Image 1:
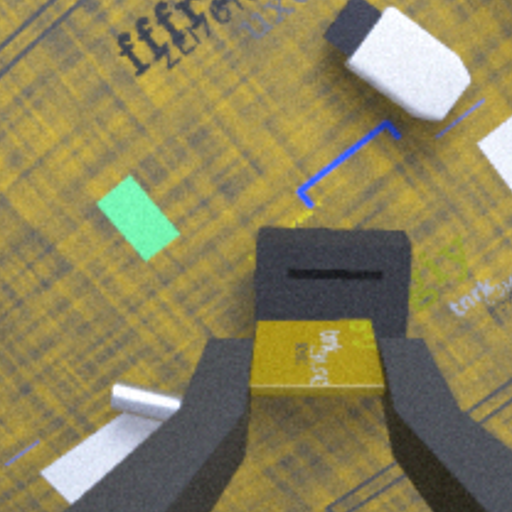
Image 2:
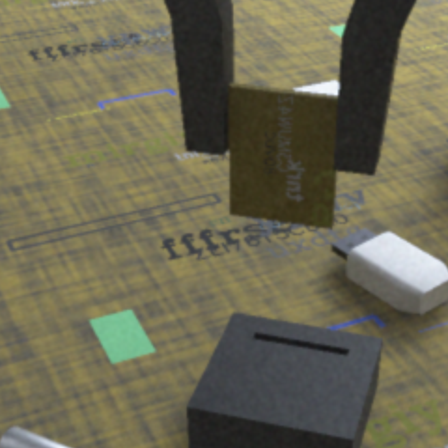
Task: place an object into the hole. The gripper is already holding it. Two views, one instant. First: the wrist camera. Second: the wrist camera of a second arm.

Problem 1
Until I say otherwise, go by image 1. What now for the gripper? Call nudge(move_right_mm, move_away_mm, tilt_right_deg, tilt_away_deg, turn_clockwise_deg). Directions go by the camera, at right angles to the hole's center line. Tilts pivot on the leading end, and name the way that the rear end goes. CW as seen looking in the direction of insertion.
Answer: nudge(5.7, 0.8, 0, -1, 2)
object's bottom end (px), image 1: (314, 324)
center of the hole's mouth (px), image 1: (334, 274)
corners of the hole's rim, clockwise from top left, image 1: (286, 268), (382, 270), (382, 280), (285, 278)
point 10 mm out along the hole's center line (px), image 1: (336, 287)
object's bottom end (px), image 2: (281, 220)
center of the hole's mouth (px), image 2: (300, 343)
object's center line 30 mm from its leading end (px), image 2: (284, 99)
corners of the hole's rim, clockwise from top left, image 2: (255, 332), (349, 349), (347, 355), (252, 338)
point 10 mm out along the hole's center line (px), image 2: (301, 312)
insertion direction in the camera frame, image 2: [-0.01, 0.78, 0.63]
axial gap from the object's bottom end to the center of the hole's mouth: 35.4 mm
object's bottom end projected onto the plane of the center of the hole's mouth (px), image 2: (278, 339)
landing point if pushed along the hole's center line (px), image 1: (312, 273)
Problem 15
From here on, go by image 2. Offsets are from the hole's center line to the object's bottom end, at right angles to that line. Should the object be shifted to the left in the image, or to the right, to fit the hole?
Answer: It should be shifted to the right.
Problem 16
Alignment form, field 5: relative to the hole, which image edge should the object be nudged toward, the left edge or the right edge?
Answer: Right edge
